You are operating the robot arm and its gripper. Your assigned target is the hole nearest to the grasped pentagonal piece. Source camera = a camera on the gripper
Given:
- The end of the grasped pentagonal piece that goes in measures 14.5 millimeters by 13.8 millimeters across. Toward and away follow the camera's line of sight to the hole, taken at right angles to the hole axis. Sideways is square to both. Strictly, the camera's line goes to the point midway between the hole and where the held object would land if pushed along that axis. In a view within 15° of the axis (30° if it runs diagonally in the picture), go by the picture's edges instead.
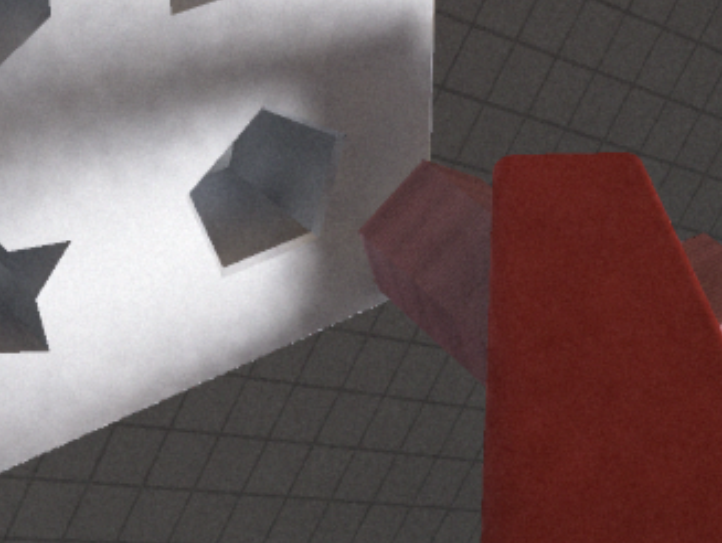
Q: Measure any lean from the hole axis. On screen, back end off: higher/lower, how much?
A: Lower, 4°
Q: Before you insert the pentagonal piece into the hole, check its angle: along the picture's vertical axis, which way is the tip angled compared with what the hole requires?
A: Up
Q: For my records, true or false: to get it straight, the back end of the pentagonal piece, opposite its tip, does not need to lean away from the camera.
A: True
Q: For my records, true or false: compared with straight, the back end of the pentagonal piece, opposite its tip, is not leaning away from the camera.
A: False
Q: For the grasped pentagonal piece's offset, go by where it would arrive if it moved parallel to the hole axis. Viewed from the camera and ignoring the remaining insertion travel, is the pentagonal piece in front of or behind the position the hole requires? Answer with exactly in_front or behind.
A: behind
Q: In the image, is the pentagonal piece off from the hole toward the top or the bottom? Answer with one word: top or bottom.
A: top
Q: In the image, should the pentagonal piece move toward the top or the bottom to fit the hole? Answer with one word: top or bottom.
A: bottom
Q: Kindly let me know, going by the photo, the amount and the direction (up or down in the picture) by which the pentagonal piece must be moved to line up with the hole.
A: Down, 6.2 mm
